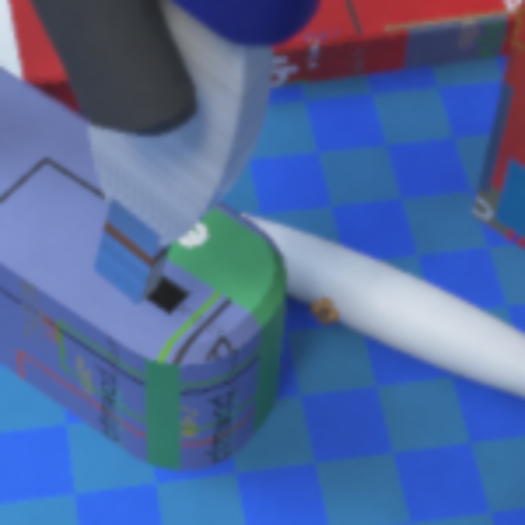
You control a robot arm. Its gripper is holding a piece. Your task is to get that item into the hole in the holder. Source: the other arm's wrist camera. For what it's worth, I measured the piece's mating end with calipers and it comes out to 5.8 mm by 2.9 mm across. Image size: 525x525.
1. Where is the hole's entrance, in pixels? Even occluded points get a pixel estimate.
(156,288)

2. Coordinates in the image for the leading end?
(125,278)

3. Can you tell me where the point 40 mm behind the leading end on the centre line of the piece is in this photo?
(190,50)

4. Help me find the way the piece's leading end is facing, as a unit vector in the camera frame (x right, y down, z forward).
[-0.19, 0.43, 0.88]

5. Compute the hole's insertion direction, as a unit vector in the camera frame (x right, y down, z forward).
[-0.04, 0.59, 0.81]

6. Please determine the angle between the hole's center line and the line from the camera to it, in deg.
36°

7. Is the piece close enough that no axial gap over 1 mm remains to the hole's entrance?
No

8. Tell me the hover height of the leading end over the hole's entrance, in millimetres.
11.8 mm

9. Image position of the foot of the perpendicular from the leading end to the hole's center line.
(155,220)

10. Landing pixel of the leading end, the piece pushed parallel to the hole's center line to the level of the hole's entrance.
(128,346)

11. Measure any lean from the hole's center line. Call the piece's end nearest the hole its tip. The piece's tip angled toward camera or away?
away

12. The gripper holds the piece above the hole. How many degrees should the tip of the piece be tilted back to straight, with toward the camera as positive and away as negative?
+10°

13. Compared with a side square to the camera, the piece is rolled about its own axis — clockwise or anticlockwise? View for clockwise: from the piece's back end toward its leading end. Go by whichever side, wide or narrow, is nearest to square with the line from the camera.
Clockwise

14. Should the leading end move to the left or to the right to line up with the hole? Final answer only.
Right

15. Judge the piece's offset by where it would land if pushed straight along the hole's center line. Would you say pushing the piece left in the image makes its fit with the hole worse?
Yes

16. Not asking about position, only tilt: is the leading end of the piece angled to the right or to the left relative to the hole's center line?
Left

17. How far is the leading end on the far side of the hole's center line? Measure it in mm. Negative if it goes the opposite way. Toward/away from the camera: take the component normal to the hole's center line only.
-7.2

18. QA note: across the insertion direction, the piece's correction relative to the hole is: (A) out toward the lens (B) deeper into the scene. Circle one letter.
B
